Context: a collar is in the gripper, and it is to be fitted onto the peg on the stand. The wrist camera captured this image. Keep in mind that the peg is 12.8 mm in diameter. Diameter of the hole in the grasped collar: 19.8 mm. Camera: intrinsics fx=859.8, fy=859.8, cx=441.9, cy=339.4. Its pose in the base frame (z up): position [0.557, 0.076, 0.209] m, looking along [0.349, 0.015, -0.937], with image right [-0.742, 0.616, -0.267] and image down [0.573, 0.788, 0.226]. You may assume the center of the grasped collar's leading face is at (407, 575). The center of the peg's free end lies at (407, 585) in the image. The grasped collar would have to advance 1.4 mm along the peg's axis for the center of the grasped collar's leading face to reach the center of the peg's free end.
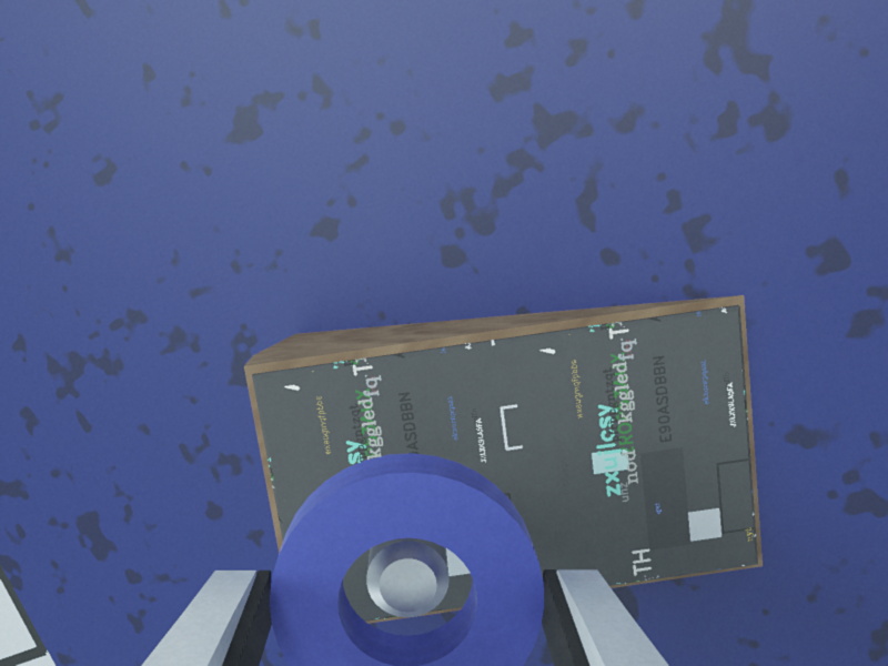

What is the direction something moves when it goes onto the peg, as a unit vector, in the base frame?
[0.26, -0.16, -0.95]
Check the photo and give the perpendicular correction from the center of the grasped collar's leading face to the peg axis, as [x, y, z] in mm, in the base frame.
[1.5, 1.8, 0.1]
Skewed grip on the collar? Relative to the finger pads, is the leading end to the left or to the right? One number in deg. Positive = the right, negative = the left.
0
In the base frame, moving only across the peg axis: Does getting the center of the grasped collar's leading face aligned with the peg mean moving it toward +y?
Yes
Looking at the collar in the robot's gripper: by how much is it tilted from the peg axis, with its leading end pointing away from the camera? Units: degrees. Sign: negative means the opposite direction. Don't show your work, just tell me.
0
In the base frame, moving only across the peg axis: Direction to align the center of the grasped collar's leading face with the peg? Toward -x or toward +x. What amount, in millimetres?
+x, 1 mm
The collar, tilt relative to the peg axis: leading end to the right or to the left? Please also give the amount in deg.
0°
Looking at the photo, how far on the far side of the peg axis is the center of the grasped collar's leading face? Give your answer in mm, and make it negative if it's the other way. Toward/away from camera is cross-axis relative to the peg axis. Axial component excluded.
-2
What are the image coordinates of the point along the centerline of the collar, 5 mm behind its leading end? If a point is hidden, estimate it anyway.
(407, 591)
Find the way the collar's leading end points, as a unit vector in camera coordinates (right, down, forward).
[-0.04, -0.19, 0.98]
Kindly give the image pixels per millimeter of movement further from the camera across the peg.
6.0
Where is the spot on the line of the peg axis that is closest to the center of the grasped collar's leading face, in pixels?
(407, 589)
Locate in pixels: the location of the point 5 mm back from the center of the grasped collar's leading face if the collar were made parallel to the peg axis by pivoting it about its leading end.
(407, 591)
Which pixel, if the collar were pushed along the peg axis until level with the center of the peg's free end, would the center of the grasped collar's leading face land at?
(407, 571)
